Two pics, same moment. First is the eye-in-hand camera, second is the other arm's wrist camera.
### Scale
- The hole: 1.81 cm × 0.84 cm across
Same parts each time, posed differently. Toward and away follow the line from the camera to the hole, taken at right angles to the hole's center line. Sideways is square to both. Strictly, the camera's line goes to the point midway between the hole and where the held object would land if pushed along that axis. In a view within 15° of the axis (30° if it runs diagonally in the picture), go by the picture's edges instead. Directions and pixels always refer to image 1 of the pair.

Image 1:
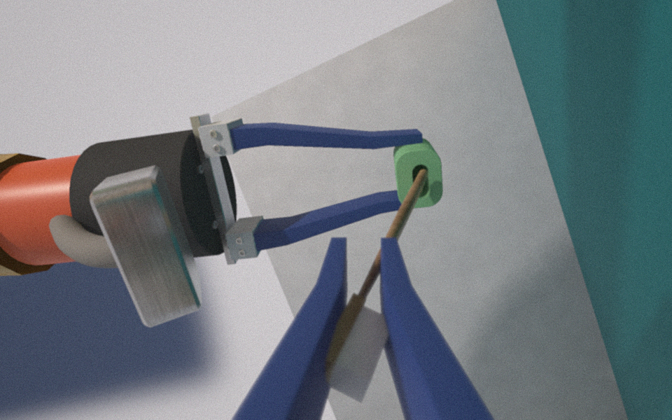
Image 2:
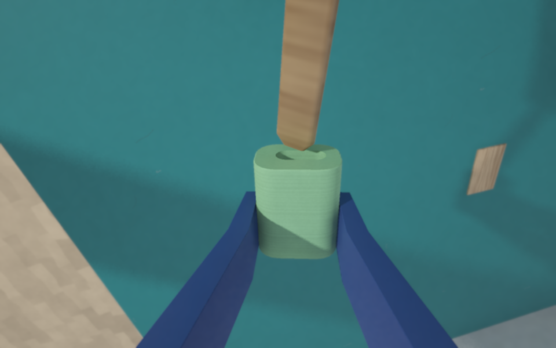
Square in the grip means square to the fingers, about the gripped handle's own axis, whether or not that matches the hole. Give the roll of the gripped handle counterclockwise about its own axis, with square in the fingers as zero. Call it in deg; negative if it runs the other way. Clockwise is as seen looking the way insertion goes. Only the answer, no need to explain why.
-14.6
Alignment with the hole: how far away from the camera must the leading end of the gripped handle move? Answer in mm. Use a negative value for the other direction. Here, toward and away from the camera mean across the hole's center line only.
2.1
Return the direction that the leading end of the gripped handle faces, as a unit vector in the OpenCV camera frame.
[0.37, -0.44, 0.82]

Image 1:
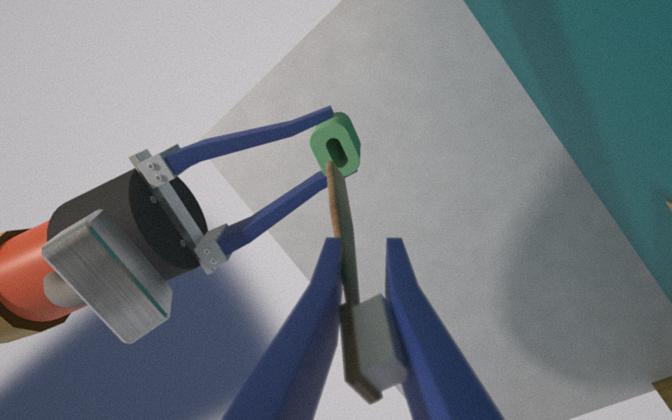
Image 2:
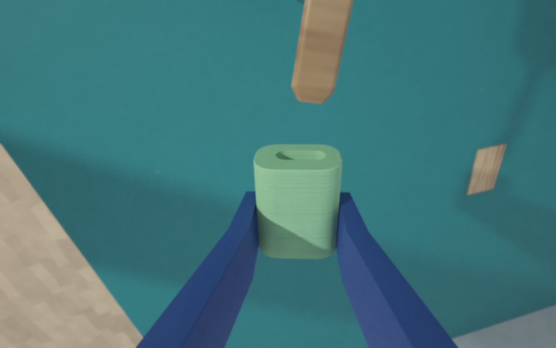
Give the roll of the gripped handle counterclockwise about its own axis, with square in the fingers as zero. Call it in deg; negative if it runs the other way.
31.1
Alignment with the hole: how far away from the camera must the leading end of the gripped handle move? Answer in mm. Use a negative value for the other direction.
-2.9
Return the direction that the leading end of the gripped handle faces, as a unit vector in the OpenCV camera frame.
[-0.06, -0.51, 0.86]

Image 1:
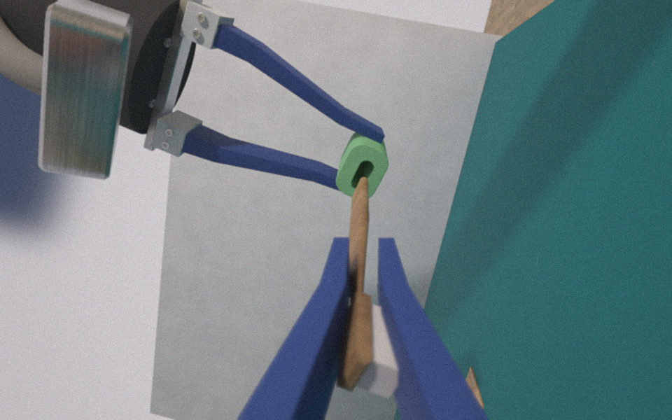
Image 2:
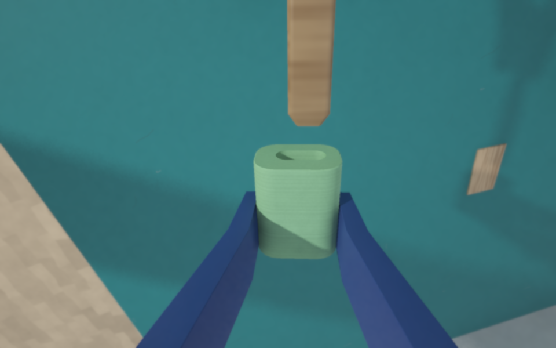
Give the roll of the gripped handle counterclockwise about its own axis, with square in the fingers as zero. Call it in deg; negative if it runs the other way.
-24.6
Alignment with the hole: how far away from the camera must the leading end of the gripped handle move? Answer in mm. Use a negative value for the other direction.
-2.4
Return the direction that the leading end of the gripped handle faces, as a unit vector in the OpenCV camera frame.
[0.07, -0.39, 0.92]
